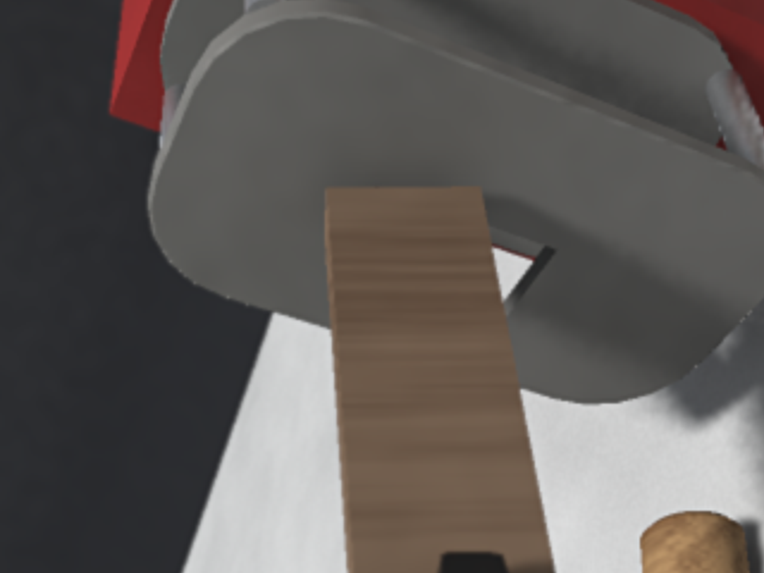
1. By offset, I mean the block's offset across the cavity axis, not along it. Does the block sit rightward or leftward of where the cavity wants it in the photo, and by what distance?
Leftward, 4.1 mm

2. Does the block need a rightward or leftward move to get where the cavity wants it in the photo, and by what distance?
Rightward, 4.1 mm

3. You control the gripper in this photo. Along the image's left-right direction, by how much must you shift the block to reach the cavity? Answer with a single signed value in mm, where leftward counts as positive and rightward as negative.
-4.1 mm

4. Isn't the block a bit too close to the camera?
Yes

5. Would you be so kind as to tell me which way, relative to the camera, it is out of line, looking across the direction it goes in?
Toward the camera

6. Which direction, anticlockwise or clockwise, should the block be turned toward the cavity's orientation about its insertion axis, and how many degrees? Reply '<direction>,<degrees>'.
clockwise,22

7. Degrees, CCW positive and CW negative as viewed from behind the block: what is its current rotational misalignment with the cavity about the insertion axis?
22°
